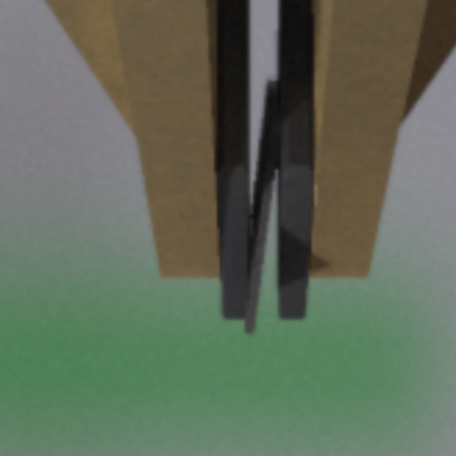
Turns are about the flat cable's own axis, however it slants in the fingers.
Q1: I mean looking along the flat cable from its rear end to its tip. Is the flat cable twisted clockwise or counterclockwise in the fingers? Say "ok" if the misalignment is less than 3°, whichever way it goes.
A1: clockwise

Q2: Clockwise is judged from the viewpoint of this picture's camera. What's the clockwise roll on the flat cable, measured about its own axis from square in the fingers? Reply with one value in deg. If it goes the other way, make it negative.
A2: +7

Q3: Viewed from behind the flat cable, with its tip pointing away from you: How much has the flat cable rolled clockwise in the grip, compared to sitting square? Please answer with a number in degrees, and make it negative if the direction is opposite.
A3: +7

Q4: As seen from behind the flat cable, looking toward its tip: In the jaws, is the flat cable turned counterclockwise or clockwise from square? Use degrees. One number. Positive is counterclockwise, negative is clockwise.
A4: -7
